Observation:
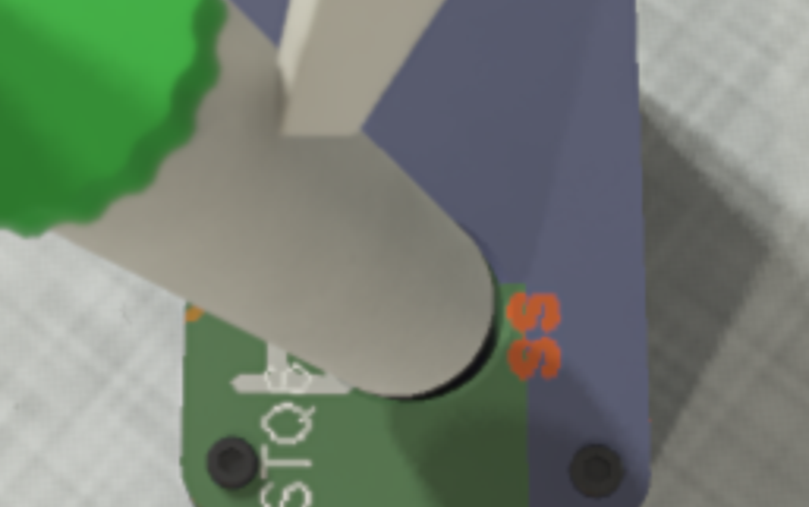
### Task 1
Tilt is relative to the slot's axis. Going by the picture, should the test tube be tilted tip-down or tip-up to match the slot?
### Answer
tip-down

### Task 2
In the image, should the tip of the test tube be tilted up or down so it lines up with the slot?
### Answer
down

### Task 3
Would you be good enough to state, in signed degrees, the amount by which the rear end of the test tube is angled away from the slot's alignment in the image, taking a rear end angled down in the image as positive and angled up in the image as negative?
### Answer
+5.6°

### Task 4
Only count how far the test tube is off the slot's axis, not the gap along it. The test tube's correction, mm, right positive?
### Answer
1.3 mm

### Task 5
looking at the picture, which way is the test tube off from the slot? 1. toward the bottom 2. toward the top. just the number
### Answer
1

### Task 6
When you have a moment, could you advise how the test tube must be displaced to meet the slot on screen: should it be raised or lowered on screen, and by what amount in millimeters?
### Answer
Raised, 2.4 mm

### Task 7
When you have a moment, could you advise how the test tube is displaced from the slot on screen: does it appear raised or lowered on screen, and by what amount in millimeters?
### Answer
Lowered, 2.4 mm

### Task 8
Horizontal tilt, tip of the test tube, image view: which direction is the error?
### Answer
Right

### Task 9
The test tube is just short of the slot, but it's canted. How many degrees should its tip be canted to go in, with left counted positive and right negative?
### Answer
+12.8°
